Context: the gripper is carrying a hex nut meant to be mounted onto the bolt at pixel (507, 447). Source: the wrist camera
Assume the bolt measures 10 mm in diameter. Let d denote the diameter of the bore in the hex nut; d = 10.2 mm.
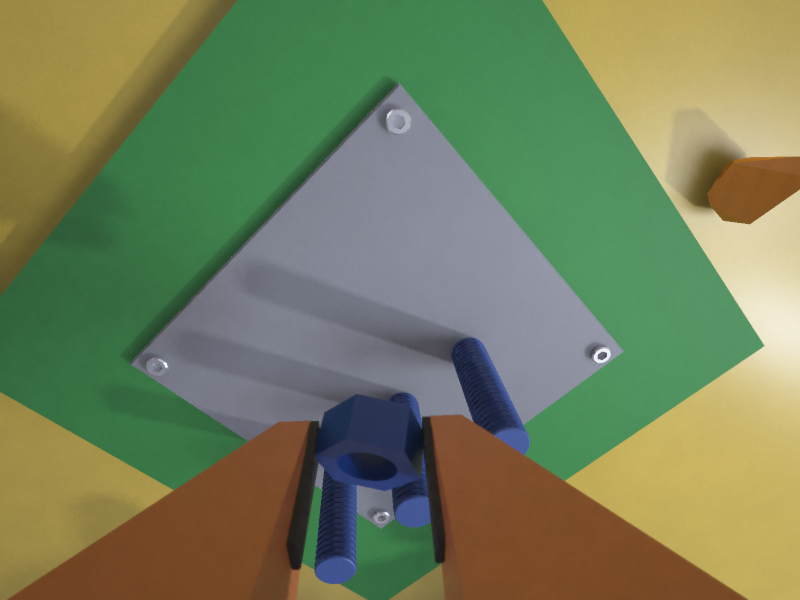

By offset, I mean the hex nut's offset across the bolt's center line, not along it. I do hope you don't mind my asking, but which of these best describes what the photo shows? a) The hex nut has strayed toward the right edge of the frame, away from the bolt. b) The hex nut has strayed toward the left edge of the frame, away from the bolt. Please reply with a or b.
b
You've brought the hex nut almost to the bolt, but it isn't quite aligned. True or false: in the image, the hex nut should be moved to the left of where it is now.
False
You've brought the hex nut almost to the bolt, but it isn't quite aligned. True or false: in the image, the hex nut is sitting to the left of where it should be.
True
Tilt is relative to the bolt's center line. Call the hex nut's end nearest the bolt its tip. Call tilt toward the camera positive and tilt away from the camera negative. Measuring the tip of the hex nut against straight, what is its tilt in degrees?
+17°
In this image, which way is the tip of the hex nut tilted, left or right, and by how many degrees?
Right, 15 degrees
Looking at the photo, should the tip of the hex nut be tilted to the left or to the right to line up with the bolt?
To the left.
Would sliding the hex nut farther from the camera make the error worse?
No
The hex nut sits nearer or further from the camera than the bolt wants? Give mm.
Nearer, 18.1 mm.
